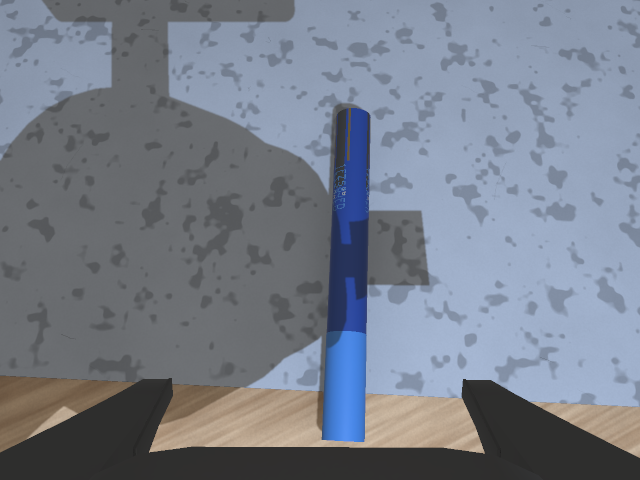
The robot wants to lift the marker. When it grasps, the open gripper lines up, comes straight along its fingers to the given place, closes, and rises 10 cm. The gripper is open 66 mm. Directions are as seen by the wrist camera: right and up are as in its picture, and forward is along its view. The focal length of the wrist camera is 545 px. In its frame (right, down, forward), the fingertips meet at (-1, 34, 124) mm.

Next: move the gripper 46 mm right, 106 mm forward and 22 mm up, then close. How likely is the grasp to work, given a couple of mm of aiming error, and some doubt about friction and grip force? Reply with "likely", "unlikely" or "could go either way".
unlikely
